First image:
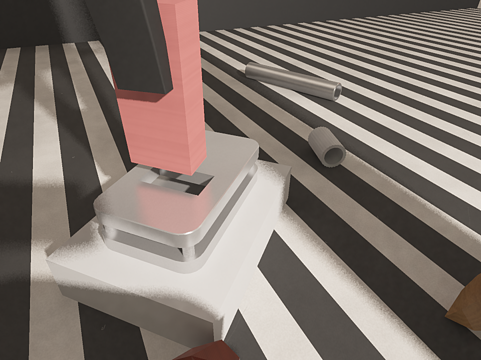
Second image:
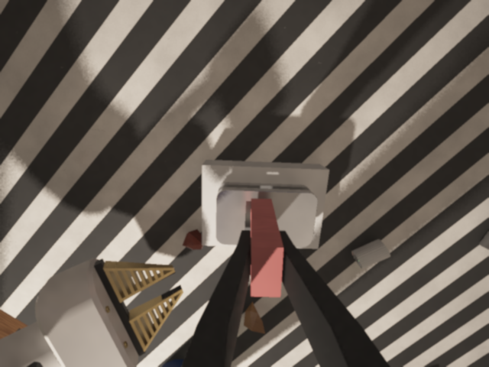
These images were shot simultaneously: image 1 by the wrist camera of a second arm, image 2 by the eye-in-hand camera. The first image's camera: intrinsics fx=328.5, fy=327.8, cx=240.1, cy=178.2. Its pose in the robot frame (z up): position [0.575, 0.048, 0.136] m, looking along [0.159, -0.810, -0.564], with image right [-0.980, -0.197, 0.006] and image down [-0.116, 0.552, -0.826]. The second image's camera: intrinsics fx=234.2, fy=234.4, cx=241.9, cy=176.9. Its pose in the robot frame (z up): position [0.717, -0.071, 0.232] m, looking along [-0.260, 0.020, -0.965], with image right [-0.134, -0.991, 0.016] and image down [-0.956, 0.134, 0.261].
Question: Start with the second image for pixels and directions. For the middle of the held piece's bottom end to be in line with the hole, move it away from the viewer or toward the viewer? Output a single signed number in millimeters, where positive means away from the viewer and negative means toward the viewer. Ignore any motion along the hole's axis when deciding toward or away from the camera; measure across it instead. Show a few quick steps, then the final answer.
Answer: The second image: tip at [260, 216], hole at [255, 218]
The first image: tip at [169, 159], hole at [176, 178]
Let g be the gap along the axis, d the offset away from the second image's camera, and s the offset to the right in the second image
s ≈ 5.0 mm
In the second image it looks -1.1 mm out along the axis: 0.43 g + 0.9 d - 0.03 s = -1.1
In the first image it looks 9.4 mm out along the axis: 0.83 g - 0.2 d + 0.52 s = 9.4
Solving: g = 7.1 mm, d = -4.5 mm
Final answer: 4.5
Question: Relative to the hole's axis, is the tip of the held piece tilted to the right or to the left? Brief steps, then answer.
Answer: Tip at [260, 216]
50 mm back along its center line: [264, 252]
If it were straight, that would be at [268, 250]
The difference has a component of 3.9 px to the left
At about 1.63 px/mm, that's 3.9 / 1.63 = 2.4 mm
Its rear end leans asin(2.4 / 50) = 3° that way, so its tip points to the right
Final answer: right
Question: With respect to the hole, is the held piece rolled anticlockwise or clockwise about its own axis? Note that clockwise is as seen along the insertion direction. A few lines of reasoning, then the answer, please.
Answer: Across its tip, its midline runs from [250, 216] to [270, 216]
Matched to the hole, that would run from [250, 216] to [270, 217]
So it's rolled about 2° anticlockwise
Final answer: anticlockwise
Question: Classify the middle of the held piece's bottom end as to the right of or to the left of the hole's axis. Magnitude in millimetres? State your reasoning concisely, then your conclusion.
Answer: Tip at [260, 216], hole at [255, 218]
Gap along the axis ≈ 7.1 mm
Pushed straight in, it lands at [259, 213]
Its miss has a component of 5.9 px to the right
Scale that way ≈ 1.17 px/mm
Offset = 5.9 / 1.17 = 5.0 mm
Final answer: 5.0 mm right
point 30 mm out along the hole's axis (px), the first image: [169, 119]
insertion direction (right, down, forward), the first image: [-0.01, 0.83, 0.56]
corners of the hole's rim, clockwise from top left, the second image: [246, 200], [266, 201], [263, 235], [244, 235]
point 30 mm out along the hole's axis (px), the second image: [257, 236]
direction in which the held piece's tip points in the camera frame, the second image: [0.03, -0.28, 0.96]
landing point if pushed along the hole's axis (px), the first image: [171, 171]
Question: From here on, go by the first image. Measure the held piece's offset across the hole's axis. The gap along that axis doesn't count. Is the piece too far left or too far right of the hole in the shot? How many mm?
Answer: Left, 2.2 mm
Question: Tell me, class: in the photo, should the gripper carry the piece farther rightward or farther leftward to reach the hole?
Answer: It should carry it farther rightward.
